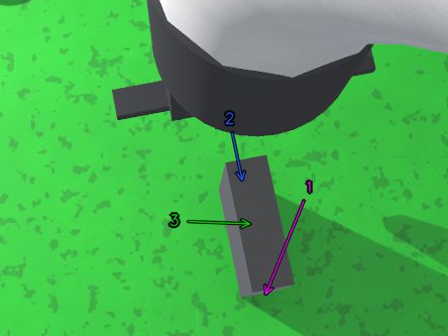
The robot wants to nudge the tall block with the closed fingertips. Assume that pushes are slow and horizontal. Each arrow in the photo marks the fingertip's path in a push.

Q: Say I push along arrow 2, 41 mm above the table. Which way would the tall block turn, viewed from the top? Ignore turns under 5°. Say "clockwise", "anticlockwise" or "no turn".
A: no turn
